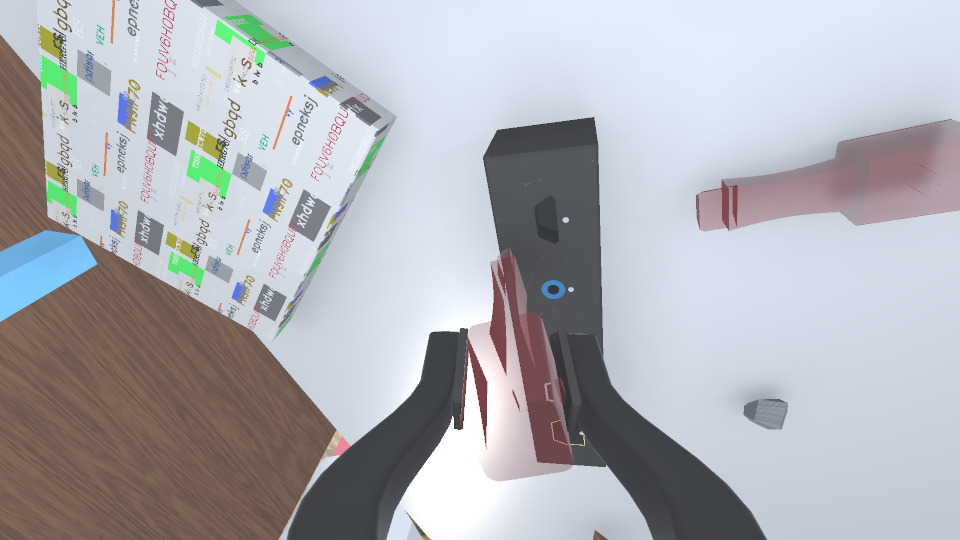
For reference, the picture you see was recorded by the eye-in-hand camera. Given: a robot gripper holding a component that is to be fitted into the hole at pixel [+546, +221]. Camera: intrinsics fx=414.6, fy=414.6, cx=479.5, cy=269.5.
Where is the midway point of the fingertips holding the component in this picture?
(511, 342)
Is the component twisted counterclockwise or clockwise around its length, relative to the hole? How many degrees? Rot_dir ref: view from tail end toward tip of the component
Counterclockwise, 8°
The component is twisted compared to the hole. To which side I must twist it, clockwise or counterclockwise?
Clockwise
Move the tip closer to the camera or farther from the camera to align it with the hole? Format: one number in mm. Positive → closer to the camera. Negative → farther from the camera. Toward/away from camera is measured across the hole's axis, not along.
+18
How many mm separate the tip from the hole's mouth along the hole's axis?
4 mm
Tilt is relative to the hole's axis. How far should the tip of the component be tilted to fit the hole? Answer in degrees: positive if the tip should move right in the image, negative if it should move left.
+9°
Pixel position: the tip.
(508, 265)
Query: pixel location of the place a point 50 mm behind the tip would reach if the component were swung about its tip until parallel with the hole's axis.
(483, 373)
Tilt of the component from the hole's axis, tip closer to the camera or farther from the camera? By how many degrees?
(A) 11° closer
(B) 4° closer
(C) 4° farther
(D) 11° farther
C
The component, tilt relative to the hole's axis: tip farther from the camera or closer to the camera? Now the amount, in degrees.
Farther, 4°
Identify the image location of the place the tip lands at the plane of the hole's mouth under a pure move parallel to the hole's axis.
(509, 259)
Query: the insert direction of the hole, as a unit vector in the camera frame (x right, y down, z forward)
[0.18, -0.56, 0.81]
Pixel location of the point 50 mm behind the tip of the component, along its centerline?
(514, 369)
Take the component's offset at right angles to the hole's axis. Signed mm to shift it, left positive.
-10 mm
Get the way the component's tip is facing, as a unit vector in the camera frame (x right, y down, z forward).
[0.03, -0.53, 0.85]
